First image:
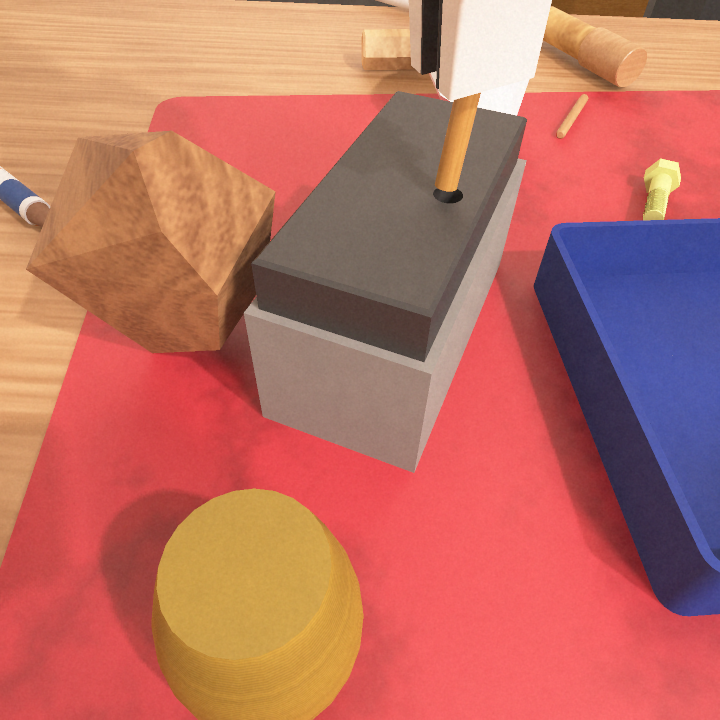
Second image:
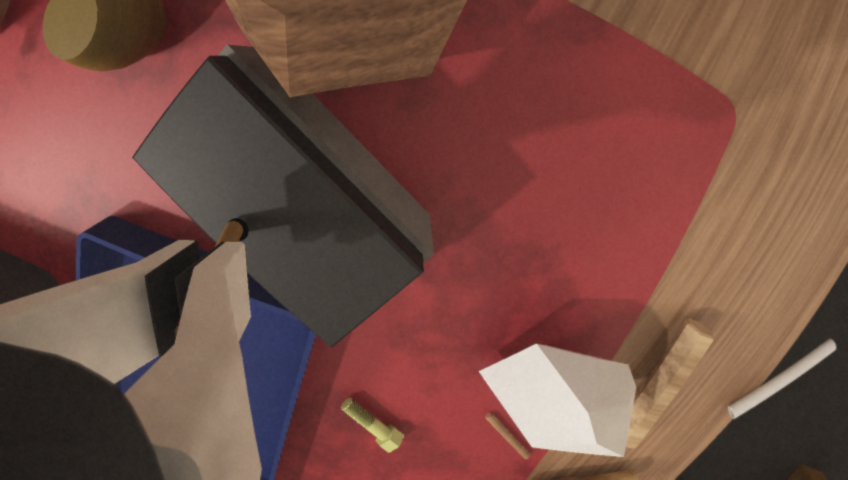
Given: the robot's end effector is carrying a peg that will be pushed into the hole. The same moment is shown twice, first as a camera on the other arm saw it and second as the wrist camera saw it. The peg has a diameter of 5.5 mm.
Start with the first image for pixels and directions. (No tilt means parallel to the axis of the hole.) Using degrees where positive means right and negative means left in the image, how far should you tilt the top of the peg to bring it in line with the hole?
-5°
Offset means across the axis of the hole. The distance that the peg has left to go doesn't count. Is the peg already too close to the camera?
Yes
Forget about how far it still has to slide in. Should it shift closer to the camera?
No
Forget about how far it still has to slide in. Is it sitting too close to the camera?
Yes
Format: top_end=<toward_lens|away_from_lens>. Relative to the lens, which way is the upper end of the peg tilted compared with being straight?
top_end=away_from_lens
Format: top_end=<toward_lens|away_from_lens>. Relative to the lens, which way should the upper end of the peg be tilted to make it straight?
top_end=toward_lens
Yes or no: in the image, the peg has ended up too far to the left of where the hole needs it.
Yes
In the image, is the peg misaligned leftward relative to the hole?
Yes
